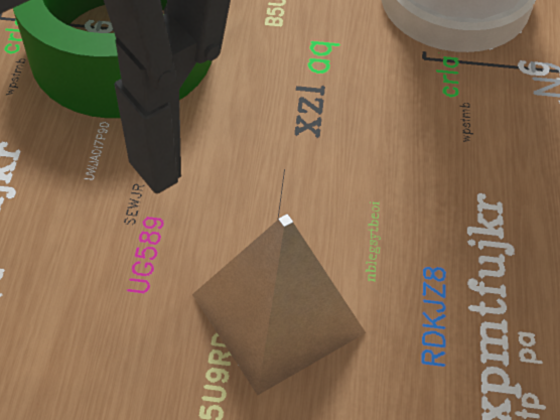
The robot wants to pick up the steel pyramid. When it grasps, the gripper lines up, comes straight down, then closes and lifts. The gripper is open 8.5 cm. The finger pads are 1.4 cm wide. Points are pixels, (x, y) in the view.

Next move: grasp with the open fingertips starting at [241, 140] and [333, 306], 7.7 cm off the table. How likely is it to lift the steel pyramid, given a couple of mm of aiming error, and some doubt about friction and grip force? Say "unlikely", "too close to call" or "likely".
too close to call
